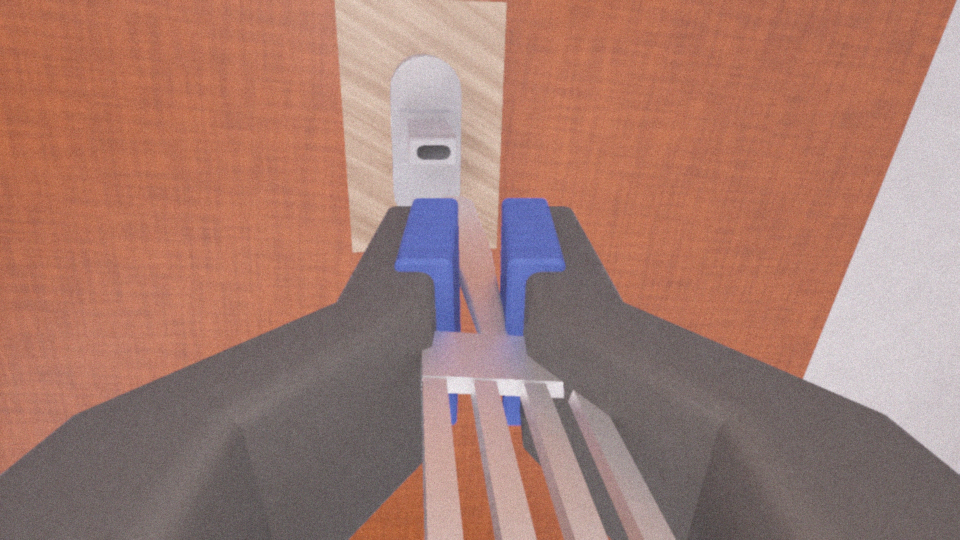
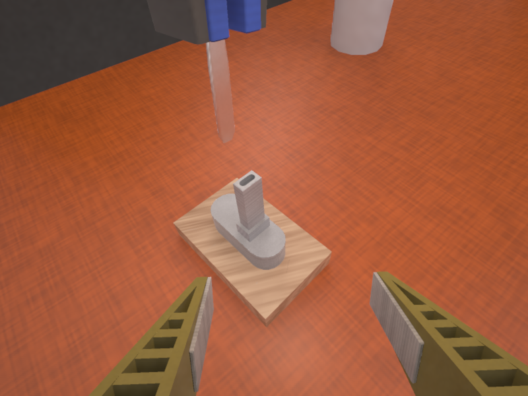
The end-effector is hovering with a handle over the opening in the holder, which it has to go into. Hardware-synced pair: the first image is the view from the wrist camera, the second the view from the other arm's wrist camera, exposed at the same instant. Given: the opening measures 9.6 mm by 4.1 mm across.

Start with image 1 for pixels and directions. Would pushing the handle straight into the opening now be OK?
No. Roll the handle 6° counterclockwise, as seen from its back end. Move the handle 0.32 cm left and 0.63 cm up in the image. Then push it straight in.
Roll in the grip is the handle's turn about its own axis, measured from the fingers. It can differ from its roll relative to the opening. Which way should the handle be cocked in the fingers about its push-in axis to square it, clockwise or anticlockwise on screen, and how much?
anticlockwise, 7°
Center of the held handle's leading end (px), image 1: [454, 199]
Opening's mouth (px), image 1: [433, 152]
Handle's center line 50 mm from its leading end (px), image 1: [477, 278]
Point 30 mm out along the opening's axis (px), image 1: [442, 179]
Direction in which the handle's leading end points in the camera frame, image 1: [-0.11, -0.37, 0.92]
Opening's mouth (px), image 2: [247, 180]
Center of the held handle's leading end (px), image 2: [227, 140]
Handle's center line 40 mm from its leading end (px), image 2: [216, 51]
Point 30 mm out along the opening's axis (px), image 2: [240, 133]
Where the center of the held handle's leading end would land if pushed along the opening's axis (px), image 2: [234, 177]
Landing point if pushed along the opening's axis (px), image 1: [445, 174]
